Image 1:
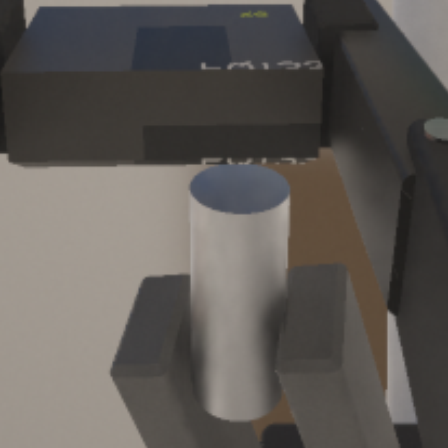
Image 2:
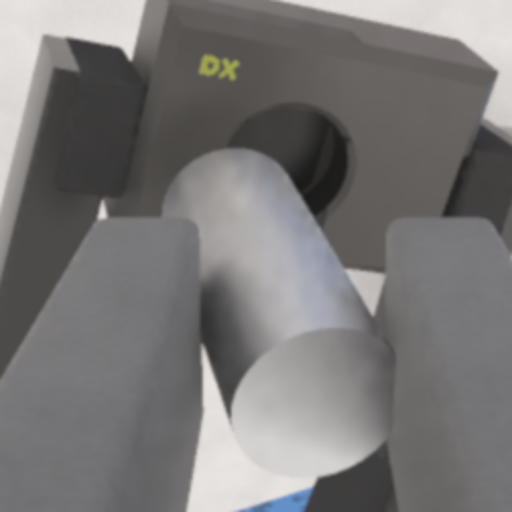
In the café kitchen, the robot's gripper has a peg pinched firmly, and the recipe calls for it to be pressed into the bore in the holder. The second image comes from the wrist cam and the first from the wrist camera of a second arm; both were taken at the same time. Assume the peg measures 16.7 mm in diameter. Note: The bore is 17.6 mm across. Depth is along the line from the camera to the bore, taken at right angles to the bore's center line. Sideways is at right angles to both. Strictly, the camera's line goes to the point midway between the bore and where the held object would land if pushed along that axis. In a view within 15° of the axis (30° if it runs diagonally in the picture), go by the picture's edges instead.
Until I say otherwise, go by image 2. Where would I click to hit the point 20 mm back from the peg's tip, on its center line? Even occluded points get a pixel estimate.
(267, 292)

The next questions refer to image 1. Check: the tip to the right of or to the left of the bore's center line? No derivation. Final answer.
Right

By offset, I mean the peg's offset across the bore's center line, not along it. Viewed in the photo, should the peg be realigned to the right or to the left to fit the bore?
Left

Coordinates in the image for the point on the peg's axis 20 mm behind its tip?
(238, 288)

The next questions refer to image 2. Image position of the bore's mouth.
(286, 171)

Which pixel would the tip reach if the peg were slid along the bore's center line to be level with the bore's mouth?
(215, 179)

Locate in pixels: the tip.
(229, 210)

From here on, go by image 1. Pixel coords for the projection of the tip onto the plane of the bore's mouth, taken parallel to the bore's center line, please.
(240, 136)

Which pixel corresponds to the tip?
(239, 187)

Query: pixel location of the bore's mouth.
(184, 130)

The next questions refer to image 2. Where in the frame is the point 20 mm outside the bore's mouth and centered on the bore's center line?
(328, 240)

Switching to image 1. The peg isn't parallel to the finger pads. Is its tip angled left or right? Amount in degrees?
15° right

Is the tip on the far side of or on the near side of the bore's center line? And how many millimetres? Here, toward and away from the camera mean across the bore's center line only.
2 mm to the near side

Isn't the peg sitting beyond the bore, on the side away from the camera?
No

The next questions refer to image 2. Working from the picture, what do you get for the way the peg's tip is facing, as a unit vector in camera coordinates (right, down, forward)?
[-0.25, -0.44, 0.86]

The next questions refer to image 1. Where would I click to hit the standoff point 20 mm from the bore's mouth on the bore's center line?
(185, 234)

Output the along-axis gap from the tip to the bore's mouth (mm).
9
